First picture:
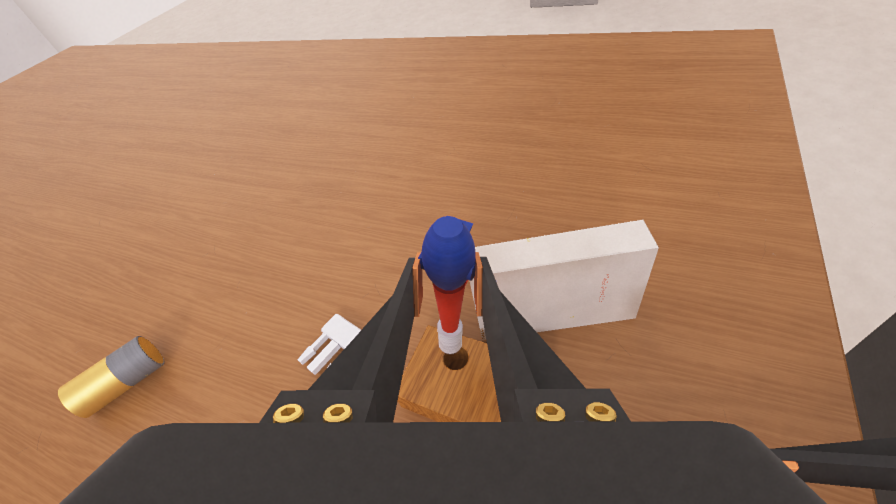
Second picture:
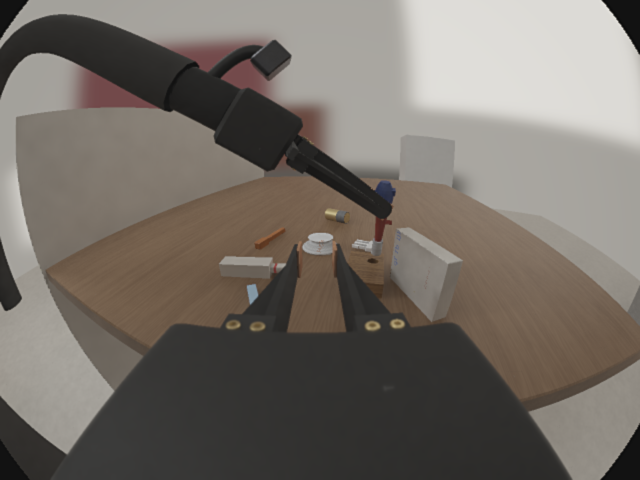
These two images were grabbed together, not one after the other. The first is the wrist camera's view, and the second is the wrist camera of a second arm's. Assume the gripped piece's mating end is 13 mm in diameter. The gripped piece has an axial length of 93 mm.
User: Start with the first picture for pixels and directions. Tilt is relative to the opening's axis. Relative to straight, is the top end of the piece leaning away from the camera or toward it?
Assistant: It leans 3.4 degrees toward the camera.

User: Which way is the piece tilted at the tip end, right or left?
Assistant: Left

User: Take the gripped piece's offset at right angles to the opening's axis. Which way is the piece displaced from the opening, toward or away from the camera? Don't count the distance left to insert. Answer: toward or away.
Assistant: away

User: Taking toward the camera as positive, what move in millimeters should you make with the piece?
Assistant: 4 mm

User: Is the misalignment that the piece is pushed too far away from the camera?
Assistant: Yes
